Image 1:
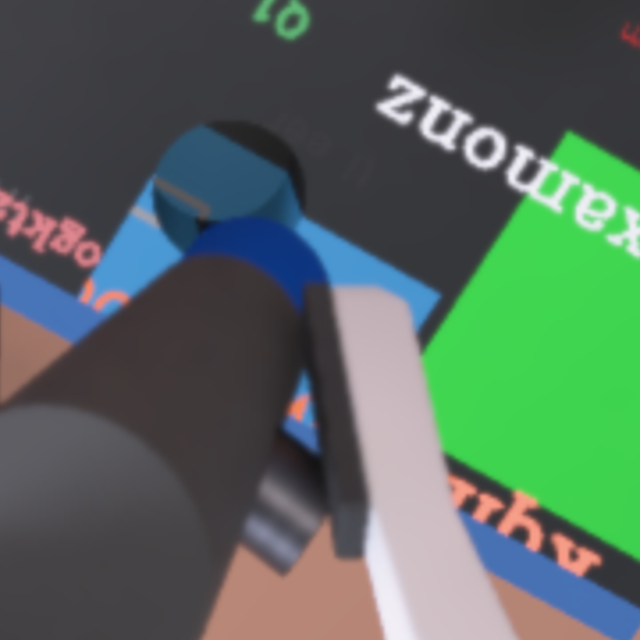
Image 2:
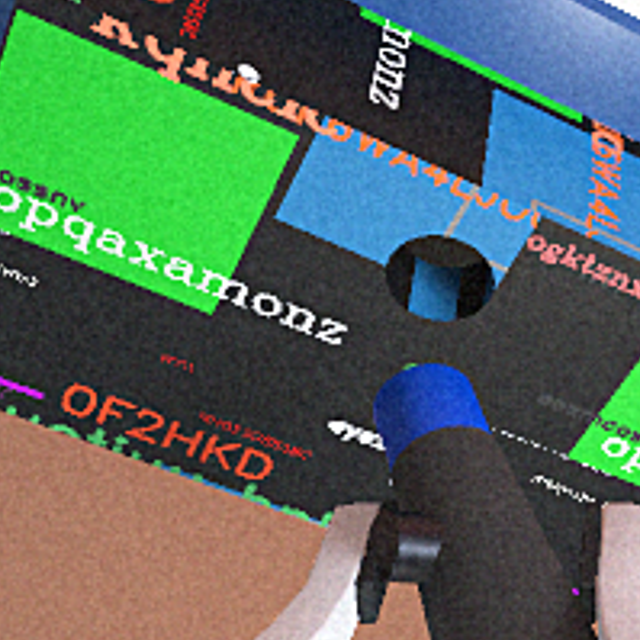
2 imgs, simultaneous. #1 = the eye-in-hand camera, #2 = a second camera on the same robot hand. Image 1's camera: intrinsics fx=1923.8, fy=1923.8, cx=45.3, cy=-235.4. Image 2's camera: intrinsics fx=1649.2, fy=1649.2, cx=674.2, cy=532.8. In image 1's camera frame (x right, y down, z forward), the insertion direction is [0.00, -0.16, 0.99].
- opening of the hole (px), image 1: (229, 194)
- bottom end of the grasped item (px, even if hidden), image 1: (257, 289)
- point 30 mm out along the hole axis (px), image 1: (271, 361)
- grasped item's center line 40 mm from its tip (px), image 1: (73, 544)
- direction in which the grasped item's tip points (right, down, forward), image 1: [0.35, -0.08, 0.93]
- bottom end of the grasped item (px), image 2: (421, 399)
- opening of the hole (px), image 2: (440, 279)
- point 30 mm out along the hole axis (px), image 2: (412, 460)
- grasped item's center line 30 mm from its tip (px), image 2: (499, 608)
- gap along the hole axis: 20.0 mm
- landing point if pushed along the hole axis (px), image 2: (439, 283)
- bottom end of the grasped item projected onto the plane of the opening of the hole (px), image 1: (231, 186)
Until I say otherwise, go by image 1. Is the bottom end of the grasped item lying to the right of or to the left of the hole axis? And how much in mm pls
right, 0.3 mm
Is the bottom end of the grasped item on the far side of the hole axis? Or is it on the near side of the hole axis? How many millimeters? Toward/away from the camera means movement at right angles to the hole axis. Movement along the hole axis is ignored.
near side, 0.6 mm
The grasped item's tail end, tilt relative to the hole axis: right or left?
left
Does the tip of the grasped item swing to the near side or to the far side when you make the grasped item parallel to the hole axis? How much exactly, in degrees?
near side, 9°
